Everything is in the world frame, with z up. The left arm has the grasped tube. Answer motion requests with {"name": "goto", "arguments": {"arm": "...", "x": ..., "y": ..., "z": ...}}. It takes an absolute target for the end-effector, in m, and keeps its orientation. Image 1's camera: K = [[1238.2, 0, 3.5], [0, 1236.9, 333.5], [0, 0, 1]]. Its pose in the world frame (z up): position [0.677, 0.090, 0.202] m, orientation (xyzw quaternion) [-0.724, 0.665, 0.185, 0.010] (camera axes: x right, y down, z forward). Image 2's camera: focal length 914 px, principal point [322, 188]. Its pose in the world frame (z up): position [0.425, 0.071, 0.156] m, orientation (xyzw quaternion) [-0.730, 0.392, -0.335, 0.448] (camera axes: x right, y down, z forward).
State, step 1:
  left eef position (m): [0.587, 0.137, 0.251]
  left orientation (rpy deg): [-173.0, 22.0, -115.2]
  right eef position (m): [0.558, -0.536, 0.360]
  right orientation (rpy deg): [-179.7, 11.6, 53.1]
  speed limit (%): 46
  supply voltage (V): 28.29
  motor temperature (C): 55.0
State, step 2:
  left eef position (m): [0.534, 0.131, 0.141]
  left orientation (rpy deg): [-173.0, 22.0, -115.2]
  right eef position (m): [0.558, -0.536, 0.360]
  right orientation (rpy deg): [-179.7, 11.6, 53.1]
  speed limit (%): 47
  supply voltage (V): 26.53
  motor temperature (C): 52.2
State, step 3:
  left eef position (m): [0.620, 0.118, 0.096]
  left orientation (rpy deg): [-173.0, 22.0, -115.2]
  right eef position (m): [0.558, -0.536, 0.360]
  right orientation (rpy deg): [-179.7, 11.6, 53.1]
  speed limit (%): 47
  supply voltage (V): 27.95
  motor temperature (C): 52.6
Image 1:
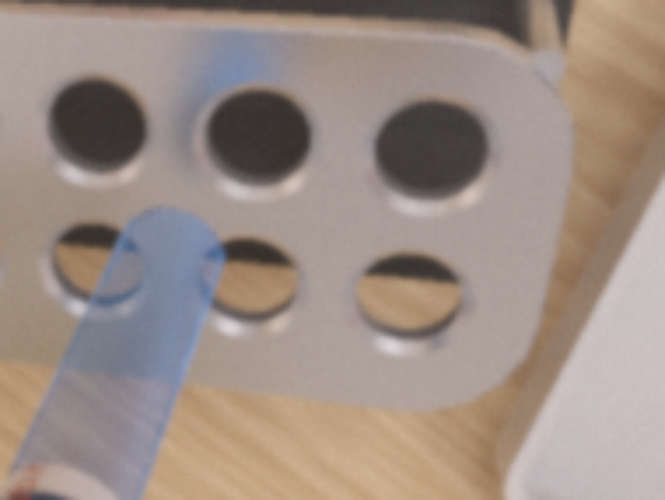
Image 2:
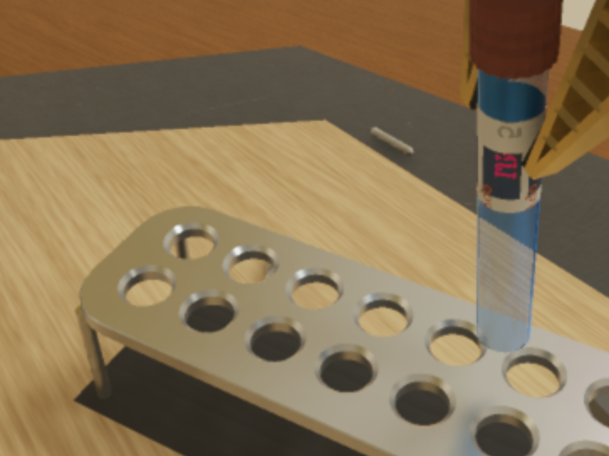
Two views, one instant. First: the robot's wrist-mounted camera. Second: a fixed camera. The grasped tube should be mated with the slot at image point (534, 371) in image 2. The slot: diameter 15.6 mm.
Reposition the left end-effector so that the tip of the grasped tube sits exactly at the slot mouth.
{"name": "goto", "arguments": {"arm": "left", "x": 0.634, "y": 0.109, "z": 0.080}}
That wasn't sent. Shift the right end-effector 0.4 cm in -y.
{"name": "goto", "arguments": {"arm": "right", "x": 0.558, "y": -0.540, "z": 0.360}}
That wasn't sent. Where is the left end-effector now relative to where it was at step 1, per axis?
[0.033, -0.019, -0.155]
